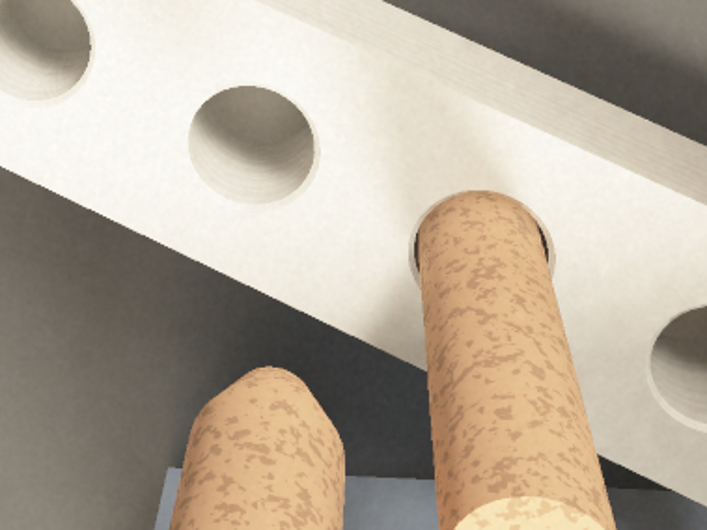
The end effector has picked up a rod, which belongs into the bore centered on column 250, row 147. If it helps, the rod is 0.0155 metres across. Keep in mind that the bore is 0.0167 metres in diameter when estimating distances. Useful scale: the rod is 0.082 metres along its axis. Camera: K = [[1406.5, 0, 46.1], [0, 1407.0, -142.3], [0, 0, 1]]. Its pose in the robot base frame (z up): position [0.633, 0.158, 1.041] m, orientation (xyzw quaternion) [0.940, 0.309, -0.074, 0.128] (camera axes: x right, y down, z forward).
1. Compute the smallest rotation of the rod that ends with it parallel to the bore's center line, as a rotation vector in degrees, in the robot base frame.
[0, 0, 0]
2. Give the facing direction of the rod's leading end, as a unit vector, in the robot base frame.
[0.01, 0.01, -1.00]
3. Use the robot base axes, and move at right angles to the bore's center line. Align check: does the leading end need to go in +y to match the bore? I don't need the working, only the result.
yes
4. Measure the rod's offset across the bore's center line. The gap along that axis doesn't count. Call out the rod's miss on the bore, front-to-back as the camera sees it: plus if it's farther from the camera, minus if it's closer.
+11.7 mm
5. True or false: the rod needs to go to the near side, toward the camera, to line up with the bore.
True
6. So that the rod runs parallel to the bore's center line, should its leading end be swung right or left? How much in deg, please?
1° left
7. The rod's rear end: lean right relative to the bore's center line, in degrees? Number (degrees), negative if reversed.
-1
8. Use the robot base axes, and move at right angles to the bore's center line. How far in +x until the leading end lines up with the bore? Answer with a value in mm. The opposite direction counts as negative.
-11.9
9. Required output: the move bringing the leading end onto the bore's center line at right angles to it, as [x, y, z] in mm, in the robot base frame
[-11.9, 6.8, 0.0]
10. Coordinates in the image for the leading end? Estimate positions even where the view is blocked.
(273, 402)
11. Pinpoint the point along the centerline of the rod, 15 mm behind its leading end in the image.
(261, 491)
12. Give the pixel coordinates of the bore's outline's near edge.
(259, 88)
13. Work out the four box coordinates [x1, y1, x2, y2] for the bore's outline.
[186, 87, 314, 206]
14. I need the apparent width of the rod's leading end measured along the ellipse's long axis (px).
81
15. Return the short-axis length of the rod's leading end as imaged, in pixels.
69
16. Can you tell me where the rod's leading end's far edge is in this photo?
(267, 437)
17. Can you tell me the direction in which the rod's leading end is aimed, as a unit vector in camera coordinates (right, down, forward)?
[0.23, -0.20, 0.95]
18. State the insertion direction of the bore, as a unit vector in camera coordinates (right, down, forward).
[0.22, -0.20, 0.96]
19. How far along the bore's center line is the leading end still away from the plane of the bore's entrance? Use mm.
38.2 mm
